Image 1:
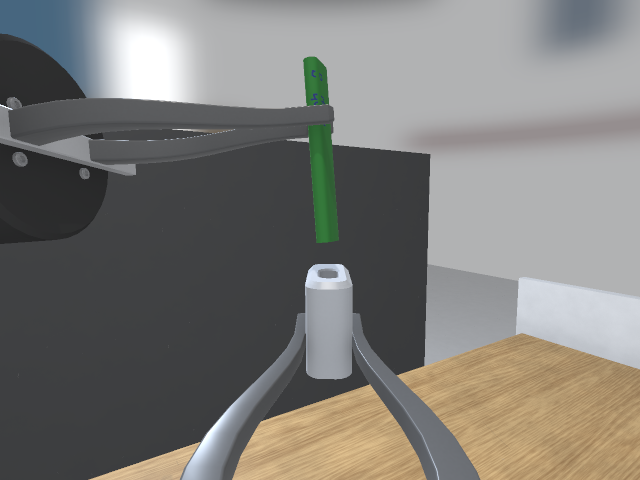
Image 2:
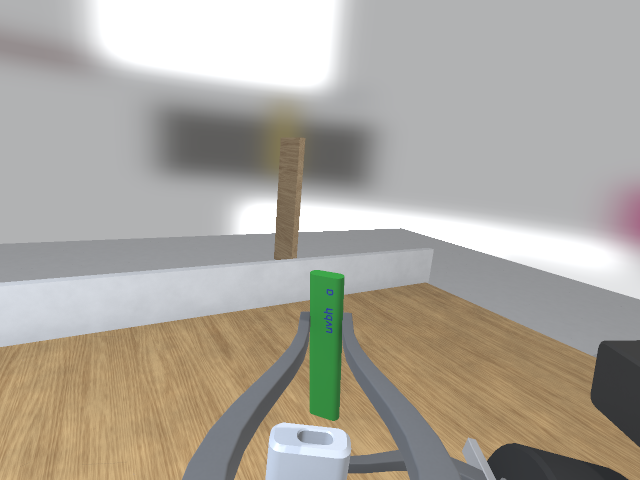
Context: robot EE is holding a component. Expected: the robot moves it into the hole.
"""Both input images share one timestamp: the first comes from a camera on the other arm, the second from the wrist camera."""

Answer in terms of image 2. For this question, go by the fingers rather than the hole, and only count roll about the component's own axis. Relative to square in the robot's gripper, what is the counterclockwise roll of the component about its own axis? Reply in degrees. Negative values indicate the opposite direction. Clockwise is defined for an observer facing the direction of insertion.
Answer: -21
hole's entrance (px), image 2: (315, 436)
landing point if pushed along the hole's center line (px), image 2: (321, 437)

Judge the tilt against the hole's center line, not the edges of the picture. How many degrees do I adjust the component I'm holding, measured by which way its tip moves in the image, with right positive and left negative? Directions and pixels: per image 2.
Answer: -5°

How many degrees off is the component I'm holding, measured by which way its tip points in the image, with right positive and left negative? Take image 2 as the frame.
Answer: 5°
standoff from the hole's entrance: 13 mm

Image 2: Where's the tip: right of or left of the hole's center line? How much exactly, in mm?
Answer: right, 3 mm

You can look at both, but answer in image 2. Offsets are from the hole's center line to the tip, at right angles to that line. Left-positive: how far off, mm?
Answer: -3 mm
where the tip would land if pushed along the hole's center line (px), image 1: (328, 274)

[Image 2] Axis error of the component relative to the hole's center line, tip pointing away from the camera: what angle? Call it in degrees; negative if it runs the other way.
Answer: 4
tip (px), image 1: (328, 241)

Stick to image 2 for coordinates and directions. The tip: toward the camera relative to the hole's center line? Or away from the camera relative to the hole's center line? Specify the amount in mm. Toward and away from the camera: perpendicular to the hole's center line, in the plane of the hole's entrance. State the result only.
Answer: 0 mm

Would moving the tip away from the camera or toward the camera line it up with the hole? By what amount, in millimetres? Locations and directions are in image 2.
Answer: 0 mm
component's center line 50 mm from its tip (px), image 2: (326, 317)
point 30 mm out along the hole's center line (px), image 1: (328, 200)

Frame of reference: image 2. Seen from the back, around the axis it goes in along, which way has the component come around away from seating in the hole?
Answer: Clockwise
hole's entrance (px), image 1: (328, 273)
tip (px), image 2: (324, 413)
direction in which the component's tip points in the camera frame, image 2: [-0.01, 0.96, 0.29]
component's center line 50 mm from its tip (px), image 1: (318, 115)

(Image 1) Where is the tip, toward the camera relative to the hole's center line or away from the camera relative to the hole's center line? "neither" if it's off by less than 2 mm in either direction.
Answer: toward

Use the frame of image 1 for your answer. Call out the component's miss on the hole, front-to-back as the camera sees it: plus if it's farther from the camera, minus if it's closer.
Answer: -3 mm

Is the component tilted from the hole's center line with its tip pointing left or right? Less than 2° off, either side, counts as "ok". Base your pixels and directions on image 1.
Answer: right

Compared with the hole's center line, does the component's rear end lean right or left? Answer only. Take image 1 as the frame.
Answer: left
